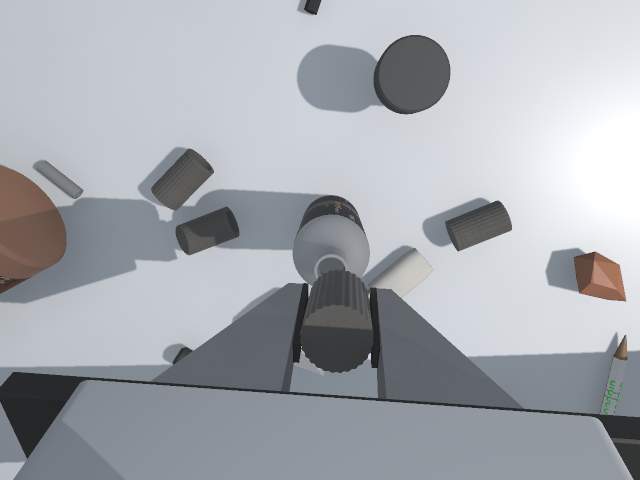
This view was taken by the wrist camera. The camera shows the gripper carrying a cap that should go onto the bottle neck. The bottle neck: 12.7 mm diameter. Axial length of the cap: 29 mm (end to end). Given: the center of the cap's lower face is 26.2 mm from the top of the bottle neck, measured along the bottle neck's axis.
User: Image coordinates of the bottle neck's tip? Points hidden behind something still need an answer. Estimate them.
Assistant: (331, 271)
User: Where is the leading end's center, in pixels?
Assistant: (338, 297)
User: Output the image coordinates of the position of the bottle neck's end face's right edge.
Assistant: (348, 270)
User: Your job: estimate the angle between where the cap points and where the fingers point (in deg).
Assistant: 16.7°
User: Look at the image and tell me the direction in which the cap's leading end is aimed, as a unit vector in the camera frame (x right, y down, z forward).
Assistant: [0.06, -0.22, 0.97]
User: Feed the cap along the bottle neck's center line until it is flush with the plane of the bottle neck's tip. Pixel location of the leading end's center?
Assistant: (337, 272)
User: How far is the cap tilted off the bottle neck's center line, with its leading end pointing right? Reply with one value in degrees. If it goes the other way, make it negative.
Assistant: +2.1
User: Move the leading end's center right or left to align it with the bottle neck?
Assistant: Left
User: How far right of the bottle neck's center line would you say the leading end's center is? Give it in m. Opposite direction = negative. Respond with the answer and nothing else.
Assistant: +0.0023
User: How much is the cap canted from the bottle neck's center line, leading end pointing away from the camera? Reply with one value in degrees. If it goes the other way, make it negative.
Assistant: -0.1
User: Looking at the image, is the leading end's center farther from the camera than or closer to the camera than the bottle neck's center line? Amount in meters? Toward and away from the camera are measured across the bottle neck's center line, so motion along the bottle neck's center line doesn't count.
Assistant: Farther, 0.0007 m
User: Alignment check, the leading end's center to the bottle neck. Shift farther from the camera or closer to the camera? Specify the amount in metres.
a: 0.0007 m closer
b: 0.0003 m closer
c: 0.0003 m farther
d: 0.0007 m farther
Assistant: a
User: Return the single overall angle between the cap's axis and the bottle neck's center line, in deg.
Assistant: 2.1°
